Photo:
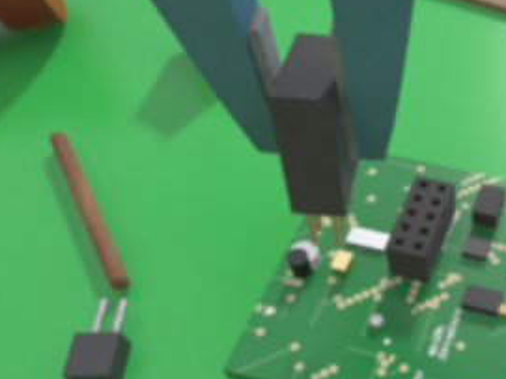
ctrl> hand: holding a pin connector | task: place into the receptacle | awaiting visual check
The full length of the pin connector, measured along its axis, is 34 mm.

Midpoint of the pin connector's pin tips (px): (334, 216)
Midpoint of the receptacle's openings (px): (420, 214)
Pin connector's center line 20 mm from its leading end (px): (322, 134)
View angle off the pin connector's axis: 53.8°
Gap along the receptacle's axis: 12.3 mm
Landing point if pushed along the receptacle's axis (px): (344, 250)
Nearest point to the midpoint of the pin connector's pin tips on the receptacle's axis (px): (416, 178)
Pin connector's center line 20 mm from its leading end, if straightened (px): (314, 146)

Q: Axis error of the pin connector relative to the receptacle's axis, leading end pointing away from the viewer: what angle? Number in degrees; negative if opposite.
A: -10.3

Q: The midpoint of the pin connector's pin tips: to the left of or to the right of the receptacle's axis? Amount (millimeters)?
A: 20.8 mm left

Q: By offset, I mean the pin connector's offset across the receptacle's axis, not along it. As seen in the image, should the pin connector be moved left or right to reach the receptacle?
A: Right

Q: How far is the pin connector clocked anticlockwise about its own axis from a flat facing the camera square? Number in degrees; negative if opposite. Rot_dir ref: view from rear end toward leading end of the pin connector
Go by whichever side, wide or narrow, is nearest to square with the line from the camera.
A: -13.6

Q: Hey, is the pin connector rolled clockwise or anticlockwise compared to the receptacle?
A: Anticlockwise

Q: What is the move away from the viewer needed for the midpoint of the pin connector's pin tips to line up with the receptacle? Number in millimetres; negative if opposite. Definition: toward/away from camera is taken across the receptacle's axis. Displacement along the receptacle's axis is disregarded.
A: 7.9

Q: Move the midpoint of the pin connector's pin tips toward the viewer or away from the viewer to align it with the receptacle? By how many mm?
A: 7.9 mm away

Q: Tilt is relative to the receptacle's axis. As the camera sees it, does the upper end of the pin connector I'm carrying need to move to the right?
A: No

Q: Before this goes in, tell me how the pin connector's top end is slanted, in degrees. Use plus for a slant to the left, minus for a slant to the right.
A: -5.7°
